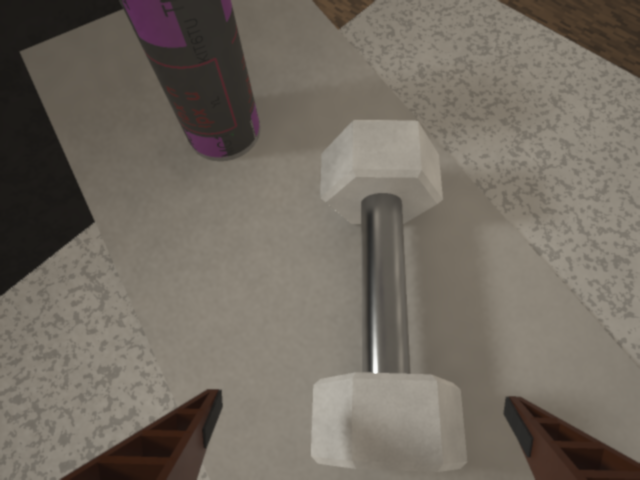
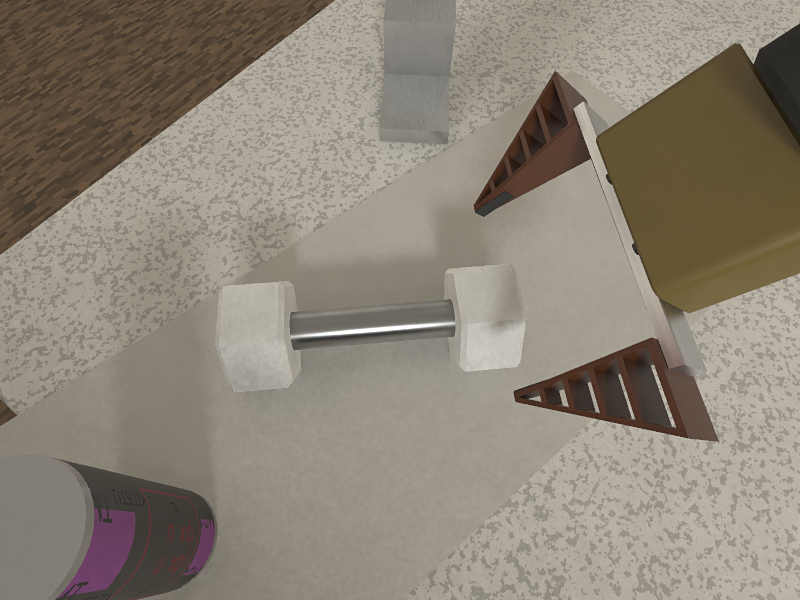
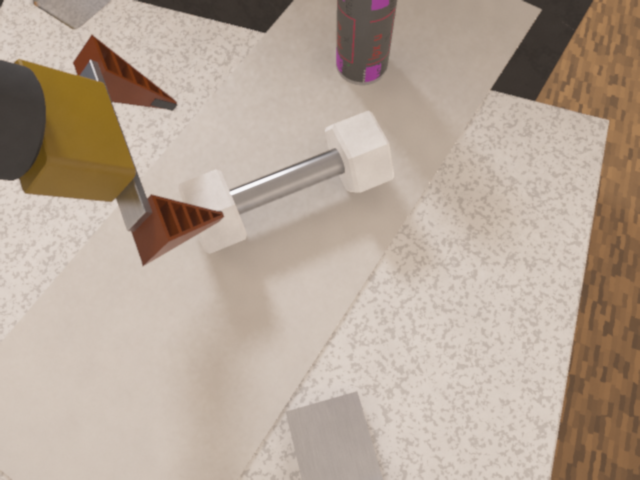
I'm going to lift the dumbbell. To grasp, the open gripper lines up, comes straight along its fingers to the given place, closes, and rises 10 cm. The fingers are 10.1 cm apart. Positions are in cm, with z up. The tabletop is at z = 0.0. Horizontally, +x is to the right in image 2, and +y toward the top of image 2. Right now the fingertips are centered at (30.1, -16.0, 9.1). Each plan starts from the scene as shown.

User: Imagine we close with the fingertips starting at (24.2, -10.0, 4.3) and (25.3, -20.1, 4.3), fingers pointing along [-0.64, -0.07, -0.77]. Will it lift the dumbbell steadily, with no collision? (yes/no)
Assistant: no

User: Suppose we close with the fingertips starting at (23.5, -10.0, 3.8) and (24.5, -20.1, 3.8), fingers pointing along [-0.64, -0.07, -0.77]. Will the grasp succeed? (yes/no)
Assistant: no

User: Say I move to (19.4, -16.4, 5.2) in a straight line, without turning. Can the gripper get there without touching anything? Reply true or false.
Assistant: true
